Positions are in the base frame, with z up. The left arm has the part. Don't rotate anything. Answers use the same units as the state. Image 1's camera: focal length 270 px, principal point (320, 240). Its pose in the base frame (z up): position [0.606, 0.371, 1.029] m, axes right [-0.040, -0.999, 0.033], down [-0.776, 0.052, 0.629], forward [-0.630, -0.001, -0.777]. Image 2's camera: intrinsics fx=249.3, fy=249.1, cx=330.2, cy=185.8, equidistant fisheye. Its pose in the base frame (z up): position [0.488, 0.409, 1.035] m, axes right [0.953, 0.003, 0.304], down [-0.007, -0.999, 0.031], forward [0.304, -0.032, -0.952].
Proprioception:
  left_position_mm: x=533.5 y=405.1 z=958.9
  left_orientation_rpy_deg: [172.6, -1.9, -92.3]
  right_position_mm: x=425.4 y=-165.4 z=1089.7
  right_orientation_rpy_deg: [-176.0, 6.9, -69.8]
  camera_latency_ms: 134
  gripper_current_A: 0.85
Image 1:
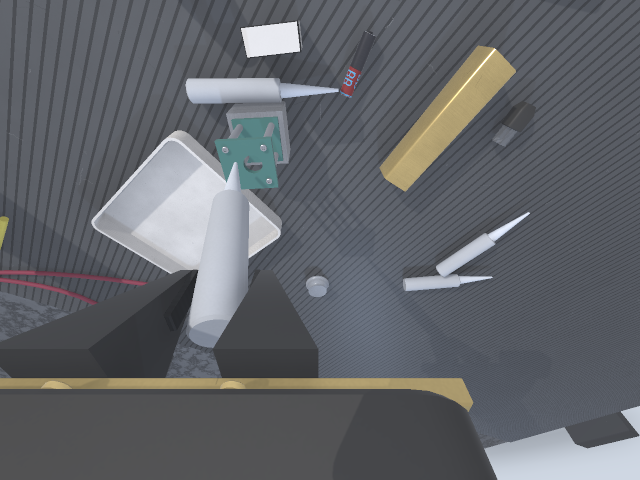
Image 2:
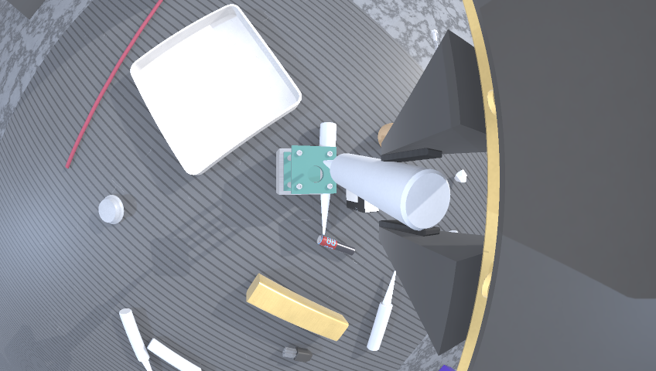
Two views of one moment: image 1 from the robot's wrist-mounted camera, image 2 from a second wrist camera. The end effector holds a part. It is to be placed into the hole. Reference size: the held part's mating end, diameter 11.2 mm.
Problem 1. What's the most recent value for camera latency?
134 ms
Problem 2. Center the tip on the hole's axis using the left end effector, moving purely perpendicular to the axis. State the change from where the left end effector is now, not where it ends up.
x=-4.5 y=-8.7 z=0.0
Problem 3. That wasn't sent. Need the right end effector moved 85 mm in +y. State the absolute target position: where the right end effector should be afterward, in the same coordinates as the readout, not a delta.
x=425.4 y=-80.4 z=1089.7
